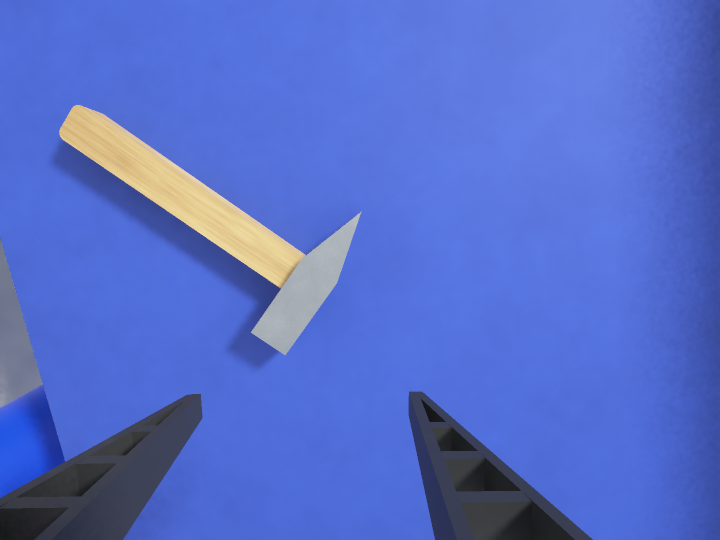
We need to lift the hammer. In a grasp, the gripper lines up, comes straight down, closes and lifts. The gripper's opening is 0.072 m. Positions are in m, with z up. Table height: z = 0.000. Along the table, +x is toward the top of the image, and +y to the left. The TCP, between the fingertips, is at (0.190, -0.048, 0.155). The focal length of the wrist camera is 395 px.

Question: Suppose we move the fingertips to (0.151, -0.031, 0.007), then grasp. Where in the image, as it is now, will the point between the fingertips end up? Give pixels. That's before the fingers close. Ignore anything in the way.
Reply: (309, 355)

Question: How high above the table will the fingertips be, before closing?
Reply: 0.007 m

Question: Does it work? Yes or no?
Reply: No

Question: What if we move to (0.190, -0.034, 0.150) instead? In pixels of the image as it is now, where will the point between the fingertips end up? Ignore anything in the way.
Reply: (267, 397)

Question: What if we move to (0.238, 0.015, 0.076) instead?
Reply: (203, 246)
